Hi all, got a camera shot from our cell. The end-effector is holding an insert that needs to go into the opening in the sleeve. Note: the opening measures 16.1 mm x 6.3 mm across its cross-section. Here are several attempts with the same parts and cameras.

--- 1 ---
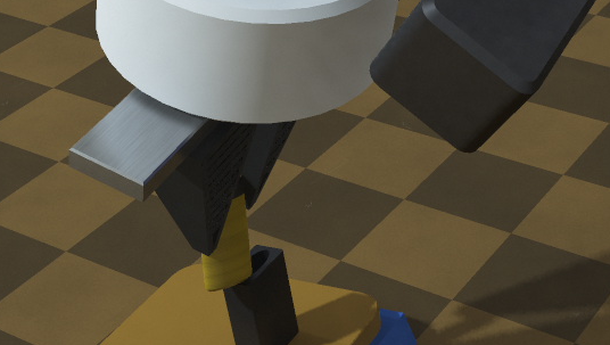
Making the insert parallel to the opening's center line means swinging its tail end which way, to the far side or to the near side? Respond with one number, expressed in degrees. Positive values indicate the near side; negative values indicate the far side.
8

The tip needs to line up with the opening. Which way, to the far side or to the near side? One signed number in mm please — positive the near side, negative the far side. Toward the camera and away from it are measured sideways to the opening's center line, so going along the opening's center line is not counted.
-9.2

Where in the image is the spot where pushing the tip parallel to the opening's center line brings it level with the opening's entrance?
[230, 287]

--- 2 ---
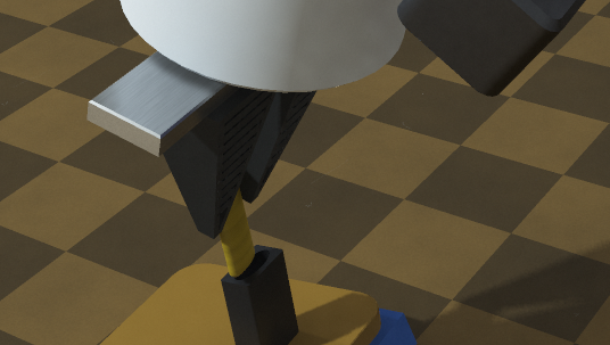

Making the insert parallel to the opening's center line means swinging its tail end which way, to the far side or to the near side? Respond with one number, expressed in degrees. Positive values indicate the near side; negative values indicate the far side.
3

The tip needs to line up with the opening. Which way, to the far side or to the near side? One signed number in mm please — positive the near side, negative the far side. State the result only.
-3.2

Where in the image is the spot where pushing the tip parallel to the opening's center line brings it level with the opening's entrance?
[244, 272]

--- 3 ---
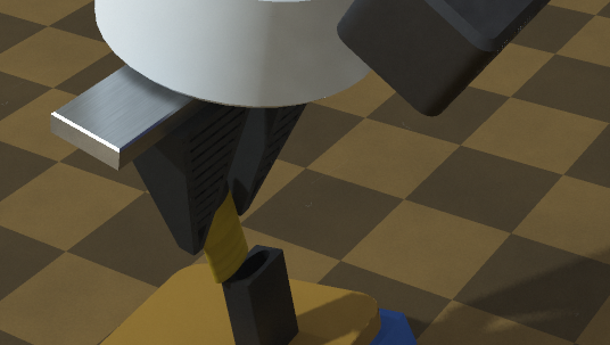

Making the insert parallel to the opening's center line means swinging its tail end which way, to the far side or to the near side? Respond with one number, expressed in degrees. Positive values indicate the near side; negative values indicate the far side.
-13

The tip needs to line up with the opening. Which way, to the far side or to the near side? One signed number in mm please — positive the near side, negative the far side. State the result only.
-1.2

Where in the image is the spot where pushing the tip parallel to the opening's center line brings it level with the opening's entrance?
[233, 271]
